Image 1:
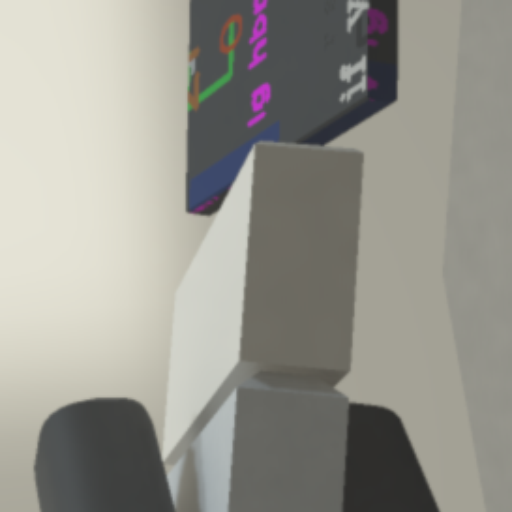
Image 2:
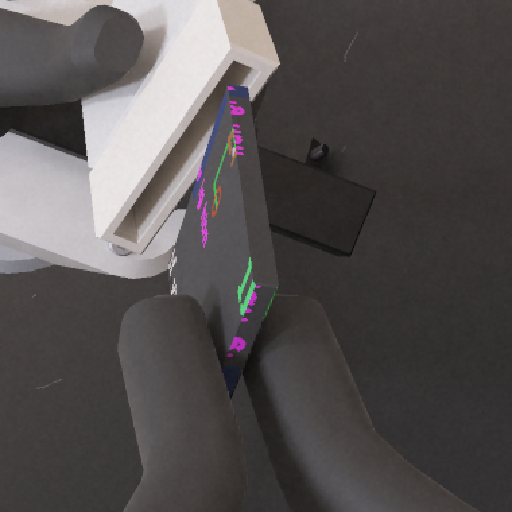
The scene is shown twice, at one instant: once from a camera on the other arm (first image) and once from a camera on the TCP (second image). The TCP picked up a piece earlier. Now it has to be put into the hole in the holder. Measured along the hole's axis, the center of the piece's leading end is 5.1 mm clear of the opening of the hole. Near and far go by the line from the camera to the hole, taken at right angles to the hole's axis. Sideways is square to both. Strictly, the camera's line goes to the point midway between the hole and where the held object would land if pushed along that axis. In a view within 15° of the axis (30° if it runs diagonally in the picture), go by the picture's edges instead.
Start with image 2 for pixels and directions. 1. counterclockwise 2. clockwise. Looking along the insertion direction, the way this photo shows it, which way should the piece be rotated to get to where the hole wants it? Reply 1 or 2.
2
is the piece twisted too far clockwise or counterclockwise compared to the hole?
counterclockwise
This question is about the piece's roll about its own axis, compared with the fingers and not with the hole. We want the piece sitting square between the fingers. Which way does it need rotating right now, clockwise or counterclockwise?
It needs rotating counterclockwise, by 5°.
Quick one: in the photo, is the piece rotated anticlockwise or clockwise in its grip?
It's rotated clockwise in its grip.
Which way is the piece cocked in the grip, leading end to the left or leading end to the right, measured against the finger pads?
Right
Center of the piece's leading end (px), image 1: (280, 164)
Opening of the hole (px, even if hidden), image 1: (258, 226)
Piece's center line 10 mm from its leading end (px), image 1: (282, 26)
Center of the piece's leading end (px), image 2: (205, 180)
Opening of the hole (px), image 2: (182, 158)
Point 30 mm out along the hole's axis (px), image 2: (220, 334)
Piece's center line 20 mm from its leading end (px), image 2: (217, 298)
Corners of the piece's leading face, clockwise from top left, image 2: (227, 83), (247, 86), (186, 265), (168, 262)
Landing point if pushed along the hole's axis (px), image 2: (199, 154)
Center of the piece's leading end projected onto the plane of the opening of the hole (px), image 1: (275, 234)
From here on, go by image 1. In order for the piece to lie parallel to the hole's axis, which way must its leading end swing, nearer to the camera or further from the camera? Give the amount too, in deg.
3 degrees nearer
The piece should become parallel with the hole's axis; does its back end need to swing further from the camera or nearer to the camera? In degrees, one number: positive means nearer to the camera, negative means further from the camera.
-3
